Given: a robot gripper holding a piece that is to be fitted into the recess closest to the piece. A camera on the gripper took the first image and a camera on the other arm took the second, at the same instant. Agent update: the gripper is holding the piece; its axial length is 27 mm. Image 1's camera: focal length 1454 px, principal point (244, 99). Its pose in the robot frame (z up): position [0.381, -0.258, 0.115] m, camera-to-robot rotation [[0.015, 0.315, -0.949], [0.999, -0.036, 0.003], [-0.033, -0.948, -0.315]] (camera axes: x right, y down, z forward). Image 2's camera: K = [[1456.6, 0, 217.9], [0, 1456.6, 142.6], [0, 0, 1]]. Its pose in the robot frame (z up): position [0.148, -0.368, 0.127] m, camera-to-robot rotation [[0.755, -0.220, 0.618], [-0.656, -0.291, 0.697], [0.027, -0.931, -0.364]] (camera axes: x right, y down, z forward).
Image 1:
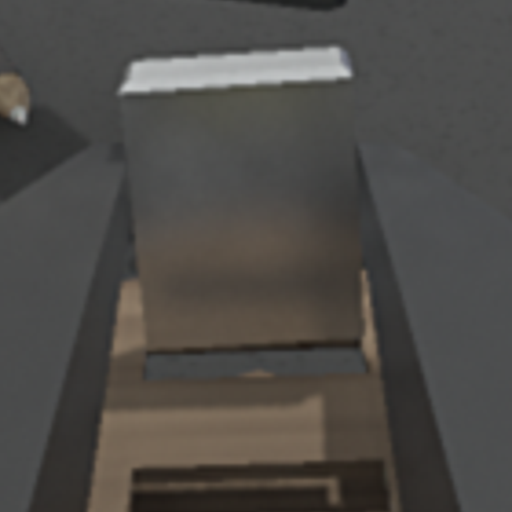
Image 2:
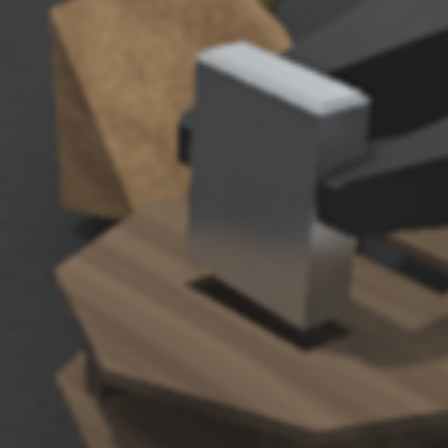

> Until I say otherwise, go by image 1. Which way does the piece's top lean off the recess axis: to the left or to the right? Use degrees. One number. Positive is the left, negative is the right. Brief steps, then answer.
Leading end at (256, 334)
20 mm back along its center line: (241, 140)
If it were straight, that would be at (249, 139)
The difference has a component of 8.4 px to the left
At about 10.83 px/mm, that's 8.4 / 10.83 = 0.8 mm
Its top leans asin(0.8 / 20) = 2° that way, so its leading end points to the right
Answer: 2

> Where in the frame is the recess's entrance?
(254, 356)

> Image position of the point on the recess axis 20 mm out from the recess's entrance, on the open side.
(247, 163)

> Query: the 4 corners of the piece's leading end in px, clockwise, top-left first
(160, 327), (352, 314), (356, 341), (156, 353)

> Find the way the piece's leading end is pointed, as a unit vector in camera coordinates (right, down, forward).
[0.07, 0.95, 0.31]

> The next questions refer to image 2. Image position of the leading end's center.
(264, 289)

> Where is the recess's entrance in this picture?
(266, 307)

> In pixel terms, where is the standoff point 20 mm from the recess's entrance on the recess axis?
(273, 149)

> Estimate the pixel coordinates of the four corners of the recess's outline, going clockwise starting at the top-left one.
(182, 283), (231, 266), (355, 332), (305, 353)

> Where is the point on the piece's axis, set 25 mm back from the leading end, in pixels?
(278, 91)

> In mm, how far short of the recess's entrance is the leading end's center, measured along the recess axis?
2.3 mm

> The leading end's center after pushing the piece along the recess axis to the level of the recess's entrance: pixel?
(263, 307)

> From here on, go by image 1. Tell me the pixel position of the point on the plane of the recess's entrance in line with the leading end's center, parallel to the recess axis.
(257, 354)

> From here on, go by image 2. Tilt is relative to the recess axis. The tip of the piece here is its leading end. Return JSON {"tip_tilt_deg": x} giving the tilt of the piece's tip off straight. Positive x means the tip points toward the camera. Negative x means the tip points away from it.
{"tip_tilt_deg": -2}

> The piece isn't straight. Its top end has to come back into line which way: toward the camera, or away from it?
away
